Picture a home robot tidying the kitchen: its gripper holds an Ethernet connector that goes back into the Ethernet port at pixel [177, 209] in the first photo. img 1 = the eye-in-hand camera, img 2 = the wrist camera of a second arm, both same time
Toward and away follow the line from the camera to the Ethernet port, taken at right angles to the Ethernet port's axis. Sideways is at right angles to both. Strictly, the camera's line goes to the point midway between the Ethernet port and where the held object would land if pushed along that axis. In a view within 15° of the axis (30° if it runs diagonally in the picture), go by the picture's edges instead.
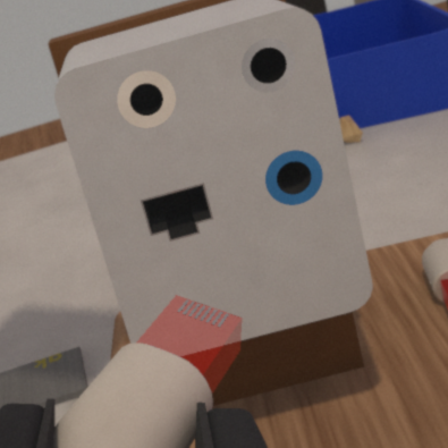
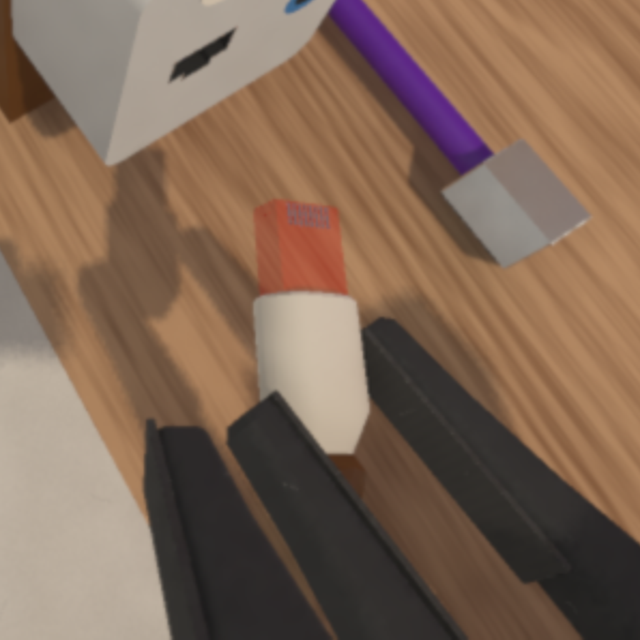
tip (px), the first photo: (208, 321)
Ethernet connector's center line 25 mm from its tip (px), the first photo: (130, 427)
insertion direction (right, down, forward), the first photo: [-0.03, -0.27, 0.96]
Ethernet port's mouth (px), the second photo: (201, 55)
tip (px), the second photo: (294, 207)
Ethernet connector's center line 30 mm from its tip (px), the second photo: (313, 399)
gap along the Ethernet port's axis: 27.9 mm
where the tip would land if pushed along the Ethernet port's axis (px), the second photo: (192, 79)
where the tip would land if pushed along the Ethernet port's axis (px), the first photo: (189, 250)
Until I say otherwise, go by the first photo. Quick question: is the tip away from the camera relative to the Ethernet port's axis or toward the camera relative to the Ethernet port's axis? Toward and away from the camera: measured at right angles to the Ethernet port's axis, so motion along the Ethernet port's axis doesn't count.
away
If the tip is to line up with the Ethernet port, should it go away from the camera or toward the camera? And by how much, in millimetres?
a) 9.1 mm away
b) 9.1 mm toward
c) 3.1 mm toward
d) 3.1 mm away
b
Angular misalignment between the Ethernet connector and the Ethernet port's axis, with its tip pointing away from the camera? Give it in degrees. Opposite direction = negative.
-1
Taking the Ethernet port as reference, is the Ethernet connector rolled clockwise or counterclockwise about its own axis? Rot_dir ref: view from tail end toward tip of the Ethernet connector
clockwise
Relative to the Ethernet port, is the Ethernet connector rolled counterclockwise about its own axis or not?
no
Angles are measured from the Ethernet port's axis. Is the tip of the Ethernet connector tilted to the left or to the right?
The tip is tilted to the right.
